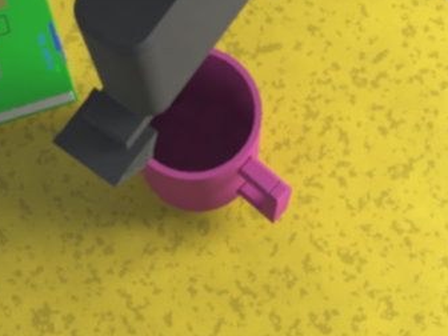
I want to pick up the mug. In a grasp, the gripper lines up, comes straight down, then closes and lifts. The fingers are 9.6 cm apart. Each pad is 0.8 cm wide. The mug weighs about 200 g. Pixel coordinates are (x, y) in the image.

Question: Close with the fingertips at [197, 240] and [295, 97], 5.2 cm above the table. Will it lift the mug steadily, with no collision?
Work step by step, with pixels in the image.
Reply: Way in: clear.
The fingers overlap it by 4.0 cm from their tips.
Width at the pads: 2.3 cm
Once gripped, the pads press on it head-on.
Weight: about 200 g
Center of mass: [205, 144], 2.7 cm horizontally from the middle of where it's gripped
The pads can hold that.
Answer: Yes.
